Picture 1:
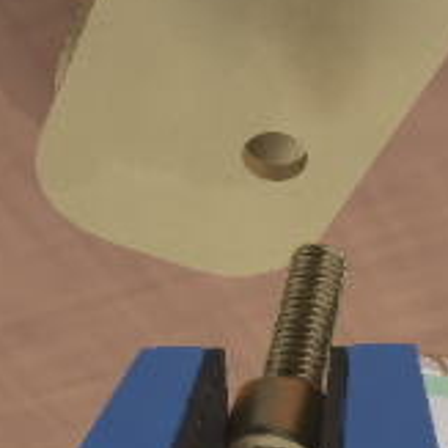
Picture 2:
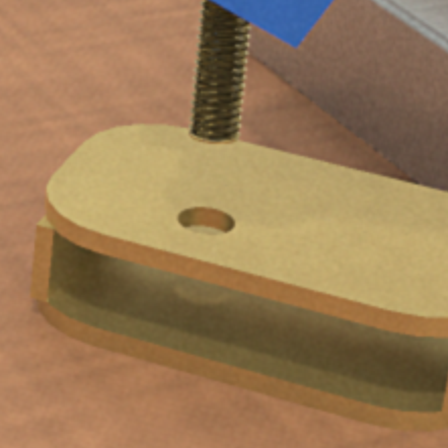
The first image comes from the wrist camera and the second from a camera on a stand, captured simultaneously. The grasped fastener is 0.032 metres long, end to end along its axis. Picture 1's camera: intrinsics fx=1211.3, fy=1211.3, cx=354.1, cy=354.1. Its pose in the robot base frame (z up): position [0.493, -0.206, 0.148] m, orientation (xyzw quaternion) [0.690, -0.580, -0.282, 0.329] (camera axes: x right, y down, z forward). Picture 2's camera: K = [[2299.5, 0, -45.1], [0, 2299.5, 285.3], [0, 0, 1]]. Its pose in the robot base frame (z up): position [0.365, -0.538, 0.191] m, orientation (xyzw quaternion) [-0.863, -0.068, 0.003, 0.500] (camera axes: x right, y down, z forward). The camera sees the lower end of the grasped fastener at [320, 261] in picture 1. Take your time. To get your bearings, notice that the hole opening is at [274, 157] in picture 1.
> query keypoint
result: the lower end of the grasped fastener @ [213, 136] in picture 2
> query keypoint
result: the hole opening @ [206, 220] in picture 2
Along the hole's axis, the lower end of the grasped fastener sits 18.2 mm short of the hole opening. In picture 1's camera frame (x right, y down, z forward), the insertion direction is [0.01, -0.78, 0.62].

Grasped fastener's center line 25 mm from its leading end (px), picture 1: [284, 413]
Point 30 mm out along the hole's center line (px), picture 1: [263, 320]
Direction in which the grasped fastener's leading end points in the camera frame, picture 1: [0.15, -0.77, 0.61]
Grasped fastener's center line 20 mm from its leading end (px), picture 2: [226, 8]
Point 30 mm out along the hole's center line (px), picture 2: [229, 47]
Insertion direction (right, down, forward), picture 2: [-0.06, 0.86, 0.50]
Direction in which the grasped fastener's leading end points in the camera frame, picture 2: [-0.05, 0.93, 0.37]
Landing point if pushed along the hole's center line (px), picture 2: [199, 241]
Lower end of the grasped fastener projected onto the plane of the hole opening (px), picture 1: [323, 167]
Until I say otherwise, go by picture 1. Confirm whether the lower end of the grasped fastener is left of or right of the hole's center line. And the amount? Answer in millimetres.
Right, 6.9 mm
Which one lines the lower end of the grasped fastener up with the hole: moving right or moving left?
Left
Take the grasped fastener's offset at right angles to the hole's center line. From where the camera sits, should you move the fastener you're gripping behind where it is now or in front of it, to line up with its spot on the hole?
In front
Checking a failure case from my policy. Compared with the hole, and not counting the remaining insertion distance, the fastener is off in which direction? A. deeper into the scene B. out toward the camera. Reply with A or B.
A
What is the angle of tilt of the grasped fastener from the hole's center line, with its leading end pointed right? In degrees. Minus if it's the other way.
8
